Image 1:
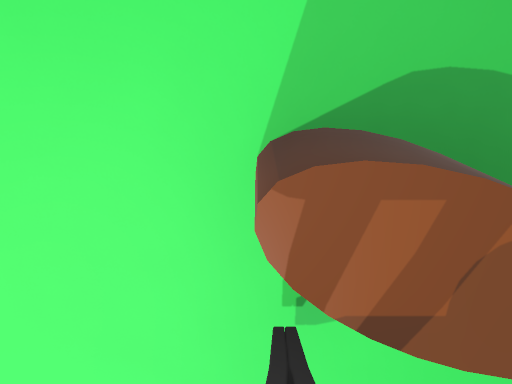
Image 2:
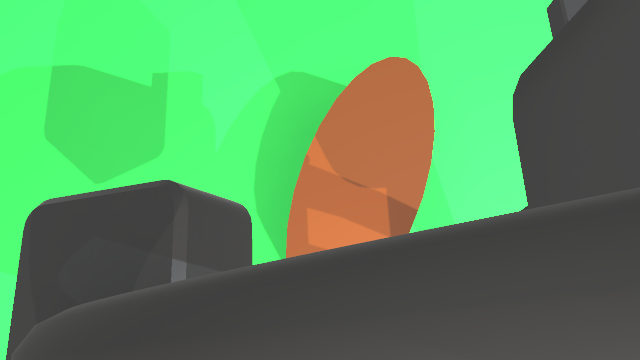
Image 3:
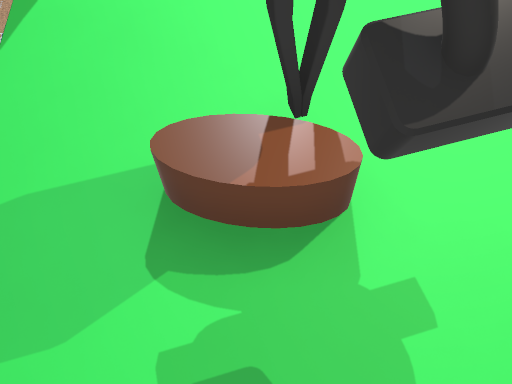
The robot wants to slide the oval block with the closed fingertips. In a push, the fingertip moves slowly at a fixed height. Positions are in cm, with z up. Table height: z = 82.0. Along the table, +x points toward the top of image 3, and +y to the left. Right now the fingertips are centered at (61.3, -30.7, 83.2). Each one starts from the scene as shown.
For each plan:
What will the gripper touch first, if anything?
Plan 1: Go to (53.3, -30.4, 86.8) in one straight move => The oval block
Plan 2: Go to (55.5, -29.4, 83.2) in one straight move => The oval block
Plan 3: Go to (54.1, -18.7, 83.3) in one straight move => The oval block
